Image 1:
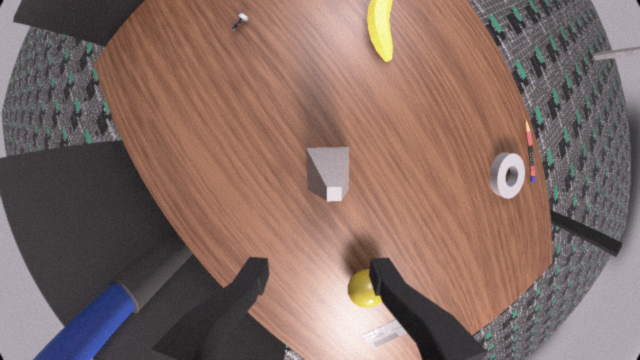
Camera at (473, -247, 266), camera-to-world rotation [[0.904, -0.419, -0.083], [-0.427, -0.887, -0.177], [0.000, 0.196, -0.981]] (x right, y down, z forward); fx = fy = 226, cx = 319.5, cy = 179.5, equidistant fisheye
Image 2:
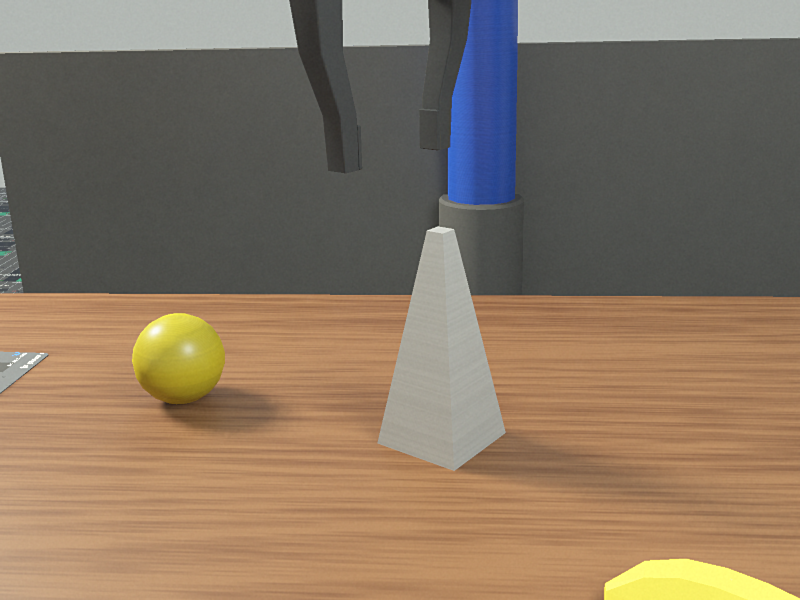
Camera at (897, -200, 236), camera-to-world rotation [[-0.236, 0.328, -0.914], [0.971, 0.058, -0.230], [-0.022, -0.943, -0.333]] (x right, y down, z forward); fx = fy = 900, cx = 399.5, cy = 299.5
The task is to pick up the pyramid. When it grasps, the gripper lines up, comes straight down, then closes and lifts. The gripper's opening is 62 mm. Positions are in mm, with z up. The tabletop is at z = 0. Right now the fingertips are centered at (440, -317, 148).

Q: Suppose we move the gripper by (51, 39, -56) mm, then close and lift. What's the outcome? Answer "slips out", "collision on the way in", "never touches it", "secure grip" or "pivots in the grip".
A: never touches it

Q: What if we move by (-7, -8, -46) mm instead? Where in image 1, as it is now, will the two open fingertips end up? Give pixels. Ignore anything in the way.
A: (277, 246) and (353, 246)

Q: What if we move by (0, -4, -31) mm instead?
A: (280, 248) and (363, 248)
